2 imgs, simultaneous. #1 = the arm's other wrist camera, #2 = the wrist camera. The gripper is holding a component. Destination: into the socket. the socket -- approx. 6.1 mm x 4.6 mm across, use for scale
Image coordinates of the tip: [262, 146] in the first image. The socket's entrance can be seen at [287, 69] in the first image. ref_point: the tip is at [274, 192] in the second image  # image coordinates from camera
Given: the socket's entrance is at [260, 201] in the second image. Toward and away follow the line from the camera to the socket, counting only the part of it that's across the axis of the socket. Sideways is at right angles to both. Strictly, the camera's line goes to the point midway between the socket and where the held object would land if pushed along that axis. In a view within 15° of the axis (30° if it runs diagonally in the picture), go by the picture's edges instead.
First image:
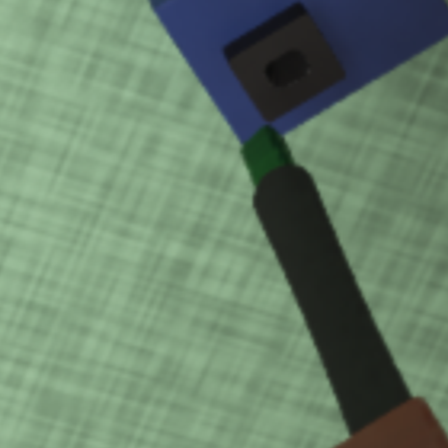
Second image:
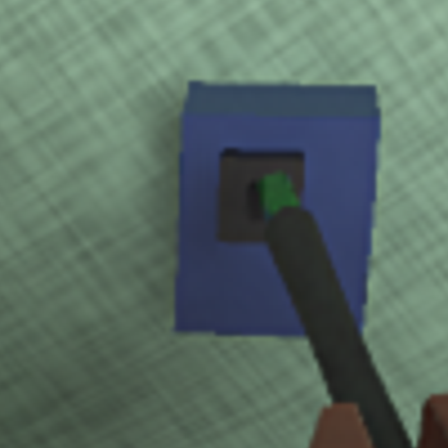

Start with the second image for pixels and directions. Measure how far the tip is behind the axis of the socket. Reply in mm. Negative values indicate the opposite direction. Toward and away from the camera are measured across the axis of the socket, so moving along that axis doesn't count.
-7
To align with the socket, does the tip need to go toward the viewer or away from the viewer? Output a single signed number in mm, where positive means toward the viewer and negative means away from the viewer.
-7
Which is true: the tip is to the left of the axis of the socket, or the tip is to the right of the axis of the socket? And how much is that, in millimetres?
2 mm right
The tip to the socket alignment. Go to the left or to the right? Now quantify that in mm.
2 mm left
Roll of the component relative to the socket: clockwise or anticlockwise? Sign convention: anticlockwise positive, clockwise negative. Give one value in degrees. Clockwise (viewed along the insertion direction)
11
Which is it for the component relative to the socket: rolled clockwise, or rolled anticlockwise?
Anticlockwise
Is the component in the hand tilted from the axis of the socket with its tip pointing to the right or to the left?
Left
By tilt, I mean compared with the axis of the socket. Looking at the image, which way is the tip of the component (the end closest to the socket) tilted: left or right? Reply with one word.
left
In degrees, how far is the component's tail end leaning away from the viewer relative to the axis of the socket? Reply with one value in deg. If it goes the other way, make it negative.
1
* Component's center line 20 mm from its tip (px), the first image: [298, 227]
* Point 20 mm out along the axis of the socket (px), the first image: [335, 160]
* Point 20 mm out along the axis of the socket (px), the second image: [255, 264]
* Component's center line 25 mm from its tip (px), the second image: [311, 282]
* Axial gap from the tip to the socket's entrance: 13 mm
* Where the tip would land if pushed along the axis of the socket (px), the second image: [276, 154]
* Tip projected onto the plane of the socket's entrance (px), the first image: [235, 86]
